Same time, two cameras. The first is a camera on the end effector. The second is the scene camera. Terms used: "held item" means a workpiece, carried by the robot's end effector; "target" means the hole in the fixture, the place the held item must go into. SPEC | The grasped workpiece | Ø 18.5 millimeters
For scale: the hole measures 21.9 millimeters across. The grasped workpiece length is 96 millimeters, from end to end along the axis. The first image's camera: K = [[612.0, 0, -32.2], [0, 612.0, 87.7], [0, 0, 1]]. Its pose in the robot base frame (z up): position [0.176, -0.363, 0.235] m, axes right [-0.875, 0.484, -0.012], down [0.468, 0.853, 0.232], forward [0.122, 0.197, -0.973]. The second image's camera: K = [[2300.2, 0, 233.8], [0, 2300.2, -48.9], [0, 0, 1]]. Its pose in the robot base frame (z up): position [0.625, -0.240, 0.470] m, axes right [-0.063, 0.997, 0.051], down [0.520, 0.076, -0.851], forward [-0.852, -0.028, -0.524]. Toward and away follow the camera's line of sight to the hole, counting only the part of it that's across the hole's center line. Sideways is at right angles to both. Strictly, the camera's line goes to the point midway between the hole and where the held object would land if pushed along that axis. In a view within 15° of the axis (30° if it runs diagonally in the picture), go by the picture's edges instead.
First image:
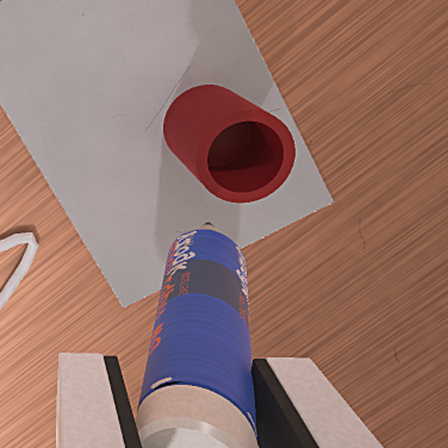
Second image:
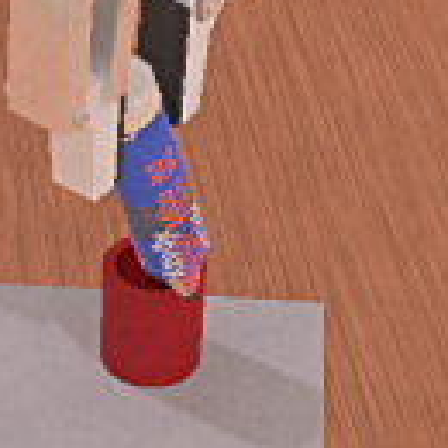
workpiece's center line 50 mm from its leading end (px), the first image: (202, 315)
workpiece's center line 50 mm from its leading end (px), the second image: (153, 193)
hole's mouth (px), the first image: (245, 157)
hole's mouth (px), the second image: (154, 265)
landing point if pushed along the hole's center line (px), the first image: (202, 218)
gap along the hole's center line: 4.6 mm
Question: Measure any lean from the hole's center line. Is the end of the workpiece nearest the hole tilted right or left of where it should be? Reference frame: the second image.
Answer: right
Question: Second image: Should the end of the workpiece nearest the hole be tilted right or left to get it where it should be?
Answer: left
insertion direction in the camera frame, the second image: [-0.05, 0.85, 0.52]
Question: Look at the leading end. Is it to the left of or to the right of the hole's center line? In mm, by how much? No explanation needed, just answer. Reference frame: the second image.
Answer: right, 10.5 mm
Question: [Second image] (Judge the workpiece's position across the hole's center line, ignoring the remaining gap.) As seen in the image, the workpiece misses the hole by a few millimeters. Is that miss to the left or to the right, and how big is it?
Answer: To the right, 10.5 mm
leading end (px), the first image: (208, 225)
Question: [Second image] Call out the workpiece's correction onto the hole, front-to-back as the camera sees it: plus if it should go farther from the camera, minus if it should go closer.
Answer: +19.1 mm
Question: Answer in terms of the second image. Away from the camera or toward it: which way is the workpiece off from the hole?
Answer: toward
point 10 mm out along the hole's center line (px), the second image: (155, 236)
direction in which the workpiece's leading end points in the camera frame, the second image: [0.18, 0.64, 0.75]
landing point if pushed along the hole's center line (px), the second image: (191, 312)
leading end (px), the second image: (191, 299)
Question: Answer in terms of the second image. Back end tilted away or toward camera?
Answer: toward
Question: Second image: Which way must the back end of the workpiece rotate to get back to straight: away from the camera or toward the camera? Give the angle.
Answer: Away from the camera, 18°
